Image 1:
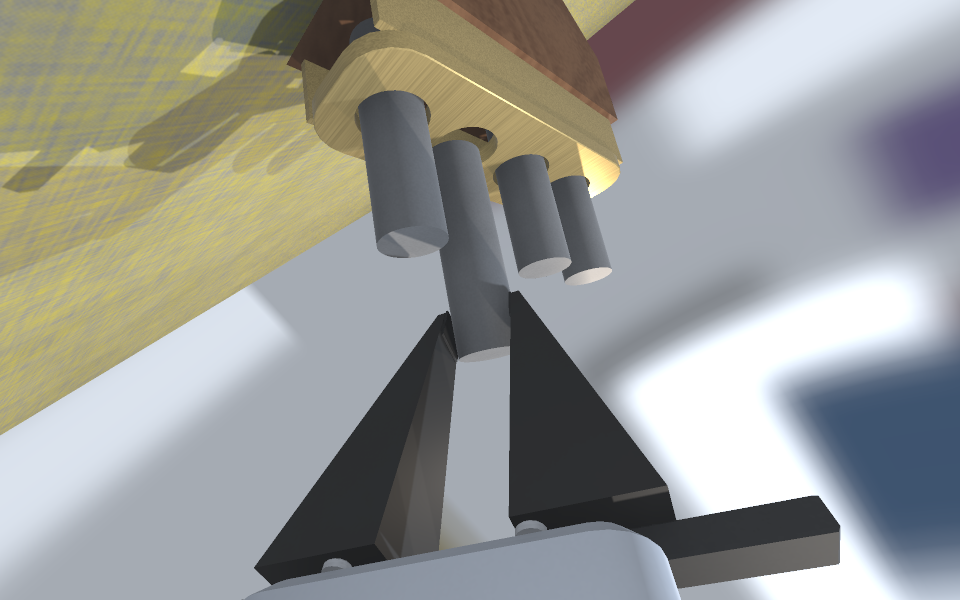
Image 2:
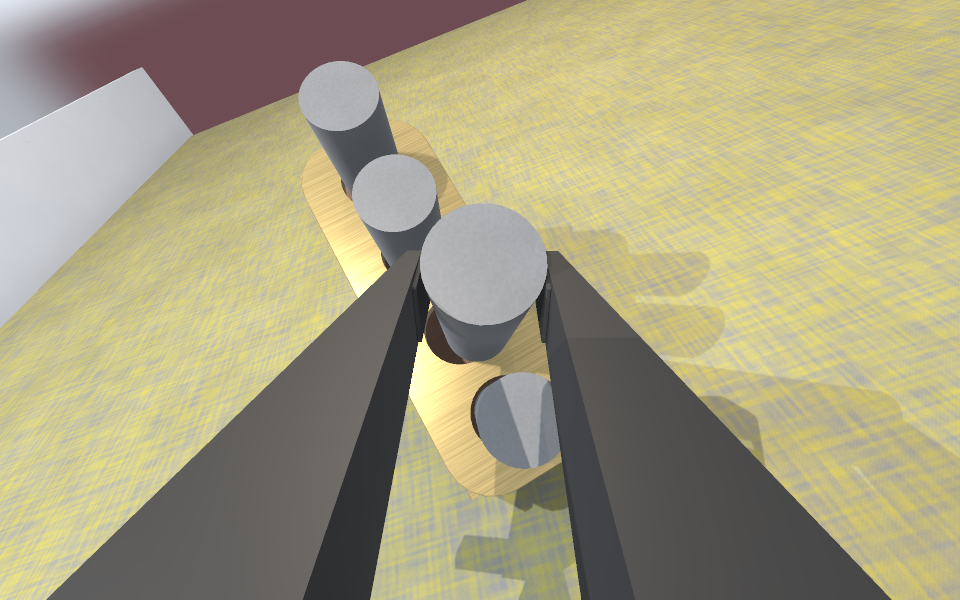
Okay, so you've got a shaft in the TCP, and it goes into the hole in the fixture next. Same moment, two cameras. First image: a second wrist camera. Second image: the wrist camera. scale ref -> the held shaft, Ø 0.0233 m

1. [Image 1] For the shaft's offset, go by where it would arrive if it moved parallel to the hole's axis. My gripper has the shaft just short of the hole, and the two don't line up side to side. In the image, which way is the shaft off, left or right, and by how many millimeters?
Left, 6 mm
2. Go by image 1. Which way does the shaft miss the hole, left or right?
left
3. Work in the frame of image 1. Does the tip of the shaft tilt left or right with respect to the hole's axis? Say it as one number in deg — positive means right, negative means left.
0
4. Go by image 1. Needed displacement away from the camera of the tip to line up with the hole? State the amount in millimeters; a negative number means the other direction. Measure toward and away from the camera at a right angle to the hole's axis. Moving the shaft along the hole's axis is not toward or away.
0
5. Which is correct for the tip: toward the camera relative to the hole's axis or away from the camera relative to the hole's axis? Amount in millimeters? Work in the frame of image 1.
0 mm
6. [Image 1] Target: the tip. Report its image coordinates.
[451, 158]
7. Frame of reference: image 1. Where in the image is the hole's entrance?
[465, 149]
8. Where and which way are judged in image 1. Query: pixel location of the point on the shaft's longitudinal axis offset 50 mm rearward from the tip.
[474, 271]
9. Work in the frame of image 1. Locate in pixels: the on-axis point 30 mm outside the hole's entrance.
[479, 213]
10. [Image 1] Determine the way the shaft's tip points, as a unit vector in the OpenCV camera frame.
[-0.19, -0.94, 0.28]
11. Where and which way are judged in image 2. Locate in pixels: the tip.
[477, 329]
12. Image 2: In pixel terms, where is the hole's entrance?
[460, 328]
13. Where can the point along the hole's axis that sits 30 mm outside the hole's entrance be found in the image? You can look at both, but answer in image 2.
[457, 313]
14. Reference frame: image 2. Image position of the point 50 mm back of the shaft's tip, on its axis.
[480, 300]
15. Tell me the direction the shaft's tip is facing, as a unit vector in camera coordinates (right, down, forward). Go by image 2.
[-0.02, 0.21, 0.98]
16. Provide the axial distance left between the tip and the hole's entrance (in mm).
3 mm
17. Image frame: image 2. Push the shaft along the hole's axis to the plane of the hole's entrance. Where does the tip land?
[477, 330]
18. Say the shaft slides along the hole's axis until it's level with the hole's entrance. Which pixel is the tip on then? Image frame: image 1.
[450, 152]
